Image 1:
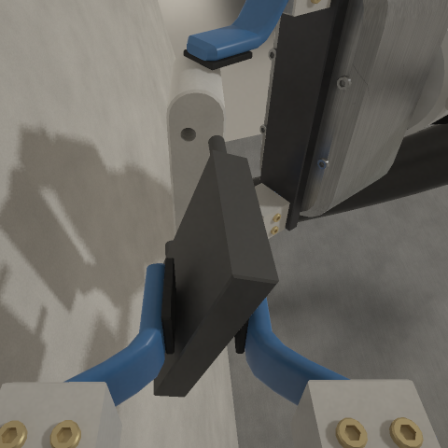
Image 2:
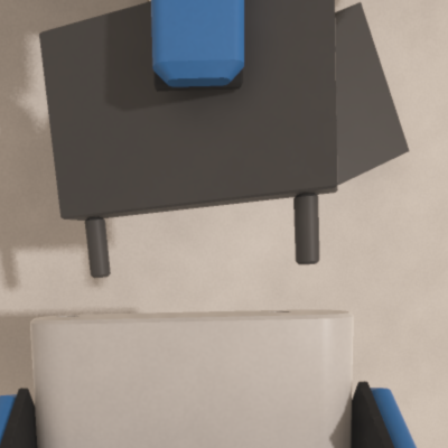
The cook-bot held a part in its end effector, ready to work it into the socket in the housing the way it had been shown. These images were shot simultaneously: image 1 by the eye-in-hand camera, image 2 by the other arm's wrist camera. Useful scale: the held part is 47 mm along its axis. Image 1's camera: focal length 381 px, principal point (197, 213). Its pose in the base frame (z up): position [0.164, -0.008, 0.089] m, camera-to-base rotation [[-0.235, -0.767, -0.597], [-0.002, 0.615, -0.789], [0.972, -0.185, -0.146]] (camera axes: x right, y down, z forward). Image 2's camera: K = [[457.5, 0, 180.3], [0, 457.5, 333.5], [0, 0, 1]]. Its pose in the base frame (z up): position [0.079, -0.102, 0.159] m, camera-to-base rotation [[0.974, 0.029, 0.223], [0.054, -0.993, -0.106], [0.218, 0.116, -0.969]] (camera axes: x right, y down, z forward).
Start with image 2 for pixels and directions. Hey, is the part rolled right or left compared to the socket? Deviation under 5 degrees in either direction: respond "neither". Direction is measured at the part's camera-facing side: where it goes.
left
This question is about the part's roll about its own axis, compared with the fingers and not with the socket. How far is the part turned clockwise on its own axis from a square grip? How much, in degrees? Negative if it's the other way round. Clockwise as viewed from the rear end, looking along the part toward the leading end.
19.0
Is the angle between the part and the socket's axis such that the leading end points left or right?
right
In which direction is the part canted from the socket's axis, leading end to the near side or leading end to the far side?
far side
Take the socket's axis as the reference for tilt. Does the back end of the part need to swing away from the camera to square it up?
Yes
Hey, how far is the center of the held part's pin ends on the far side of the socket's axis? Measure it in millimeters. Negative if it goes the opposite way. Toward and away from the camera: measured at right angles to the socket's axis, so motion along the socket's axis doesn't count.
-1
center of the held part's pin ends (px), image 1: (191, 198)
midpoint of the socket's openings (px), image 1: (189, 192)
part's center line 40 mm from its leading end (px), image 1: (201, 322)
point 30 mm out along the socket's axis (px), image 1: (188, 265)
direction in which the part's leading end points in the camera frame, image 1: [-0.07, -0.71, 0.70]
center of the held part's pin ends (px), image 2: (196, 271)
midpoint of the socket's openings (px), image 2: (173, 314)
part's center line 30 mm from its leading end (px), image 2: (184, 106)
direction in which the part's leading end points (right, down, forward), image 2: [0.08, 0.98, 0.17]
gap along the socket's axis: 8 mm
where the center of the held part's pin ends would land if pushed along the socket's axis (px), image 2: (196, 313)
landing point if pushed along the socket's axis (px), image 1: (191, 181)
